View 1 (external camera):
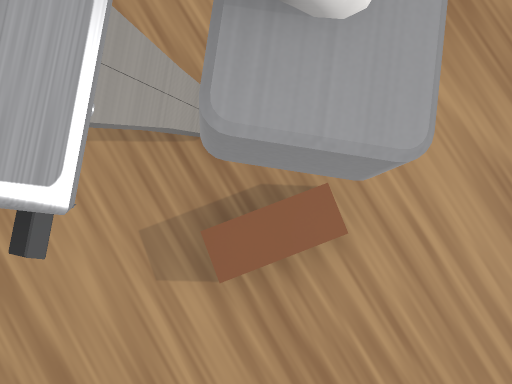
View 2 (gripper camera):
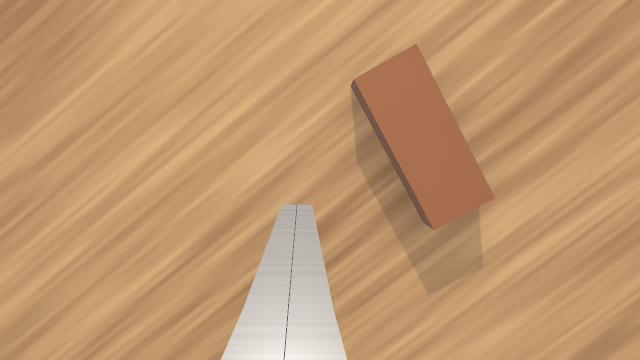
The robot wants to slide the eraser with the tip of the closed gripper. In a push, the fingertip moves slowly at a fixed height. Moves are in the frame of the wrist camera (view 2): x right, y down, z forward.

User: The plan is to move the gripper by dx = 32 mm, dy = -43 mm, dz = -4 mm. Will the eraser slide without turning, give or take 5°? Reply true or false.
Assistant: false

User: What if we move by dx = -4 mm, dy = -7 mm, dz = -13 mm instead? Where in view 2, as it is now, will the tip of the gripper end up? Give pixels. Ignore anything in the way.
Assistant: (279, 190)
